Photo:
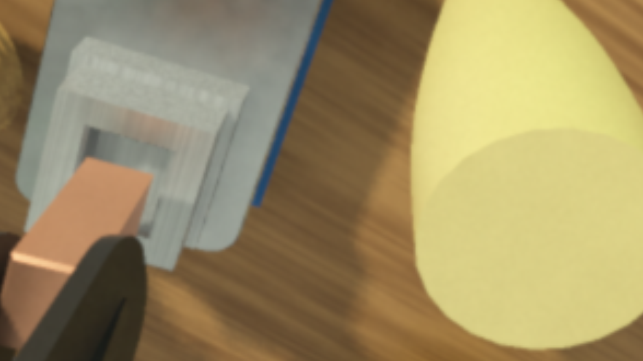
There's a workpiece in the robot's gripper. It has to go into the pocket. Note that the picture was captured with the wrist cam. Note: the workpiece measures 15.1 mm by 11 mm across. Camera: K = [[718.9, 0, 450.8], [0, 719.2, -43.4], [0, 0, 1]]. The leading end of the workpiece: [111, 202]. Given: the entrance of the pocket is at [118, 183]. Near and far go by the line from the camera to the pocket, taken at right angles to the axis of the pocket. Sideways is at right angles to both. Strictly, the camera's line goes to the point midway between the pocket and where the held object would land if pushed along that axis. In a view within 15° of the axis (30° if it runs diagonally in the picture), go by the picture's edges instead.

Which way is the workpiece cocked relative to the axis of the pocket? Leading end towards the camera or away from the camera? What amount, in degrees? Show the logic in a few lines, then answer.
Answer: If it were straight, the workpiece would be seen about 43° from end-on
It's seen about 38° from end-on
Its rear end leans 43 - 38 = 5° towards the camera, so its leading end points away from the camera
=> Away, 5°

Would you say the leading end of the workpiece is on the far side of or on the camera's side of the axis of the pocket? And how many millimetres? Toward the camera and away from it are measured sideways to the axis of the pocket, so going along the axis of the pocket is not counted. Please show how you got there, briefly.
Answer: Leading end at [111, 202], pocket at [118, 183]
Gap along the axis ≈ 6.2 mm
Pushed straight in, it lands at [126, 179]
Its miss has a component of 7.7 px towards the camera
Scale that way ≈ 4.69 px/mm
Offset = 7.7 / 4.69 = 1.6 mm
=> Camera's side, 1.6 mm

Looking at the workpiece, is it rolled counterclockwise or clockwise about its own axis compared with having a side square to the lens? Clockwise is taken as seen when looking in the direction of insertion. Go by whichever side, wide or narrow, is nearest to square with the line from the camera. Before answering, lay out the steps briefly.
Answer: Across its leading end, its midline runs from [82, 194] to [140, 209]
Square to the camera, that would run from [84, 188] to [137, 215]
So it's rolled about 15° counterclockwise
=> Counterclockwise

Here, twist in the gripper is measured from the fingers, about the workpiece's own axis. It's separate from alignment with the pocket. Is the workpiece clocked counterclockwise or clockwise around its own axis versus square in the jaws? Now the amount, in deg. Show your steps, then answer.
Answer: Across its leading end, its midline runs from [82, 194] to [140, 209]
Square in the fingers, that would run from [81, 202] to [141, 201]
So it's rolled about 17° clockwise
=> Clockwise, 17°
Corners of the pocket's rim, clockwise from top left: [88, 129], [171, 153], [146, 235], [66, 213]
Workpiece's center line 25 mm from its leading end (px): [40, 309]
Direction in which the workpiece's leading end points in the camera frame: [-0.07, -0.26, 0.96]
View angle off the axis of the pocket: 42°
